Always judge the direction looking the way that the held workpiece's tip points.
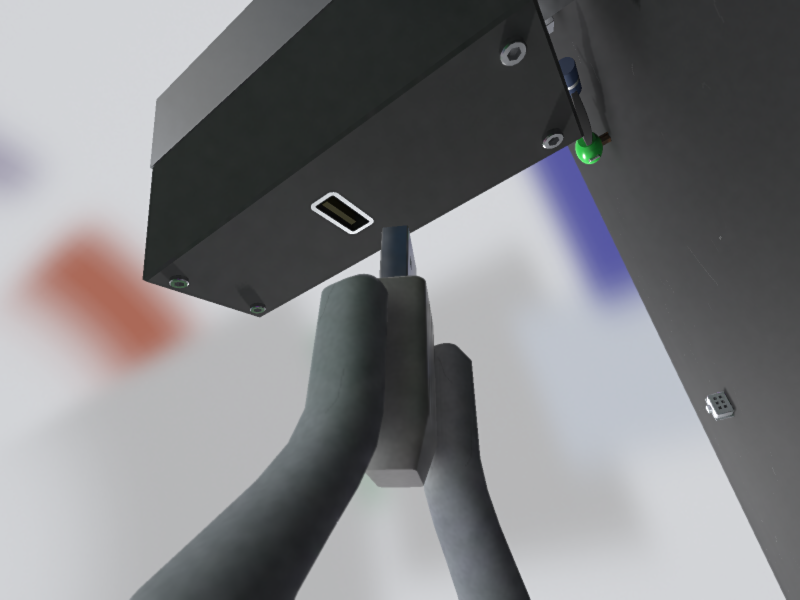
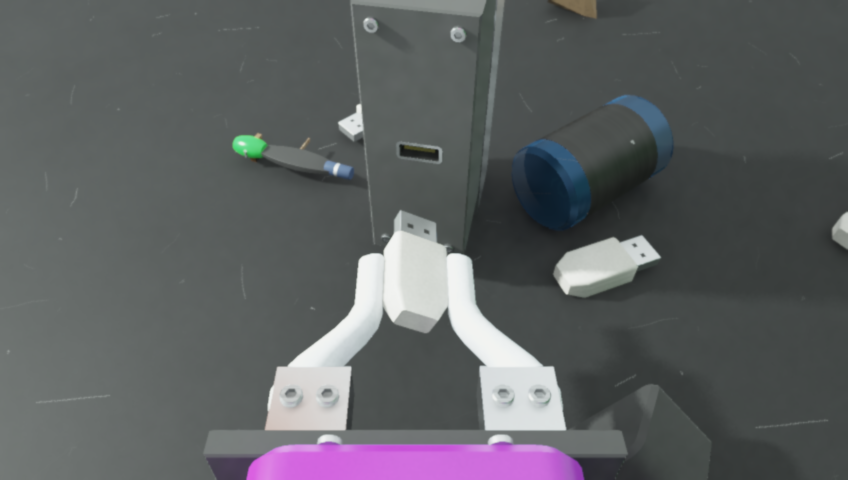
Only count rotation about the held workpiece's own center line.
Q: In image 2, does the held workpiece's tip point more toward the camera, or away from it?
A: away

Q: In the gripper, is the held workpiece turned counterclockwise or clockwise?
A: clockwise

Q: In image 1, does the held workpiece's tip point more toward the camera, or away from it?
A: away

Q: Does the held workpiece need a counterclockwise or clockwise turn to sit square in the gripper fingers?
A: counterclockwise
